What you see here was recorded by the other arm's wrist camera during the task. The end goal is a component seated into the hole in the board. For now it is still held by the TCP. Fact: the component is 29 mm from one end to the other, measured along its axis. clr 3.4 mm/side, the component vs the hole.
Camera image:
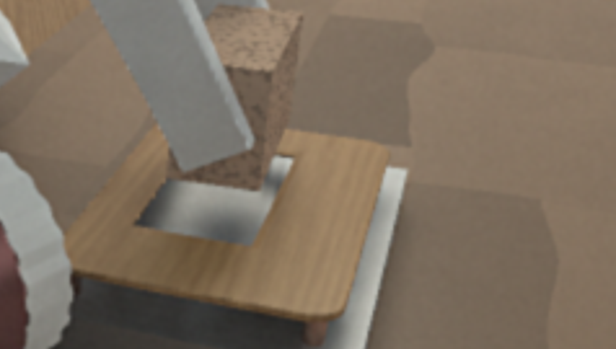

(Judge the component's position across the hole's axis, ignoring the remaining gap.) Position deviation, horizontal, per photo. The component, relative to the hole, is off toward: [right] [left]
Right

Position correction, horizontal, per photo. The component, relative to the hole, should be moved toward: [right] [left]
Left

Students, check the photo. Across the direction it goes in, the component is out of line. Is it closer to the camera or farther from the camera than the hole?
Farther

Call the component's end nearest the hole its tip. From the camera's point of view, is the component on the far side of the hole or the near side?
The far side

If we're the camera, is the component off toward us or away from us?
away from us
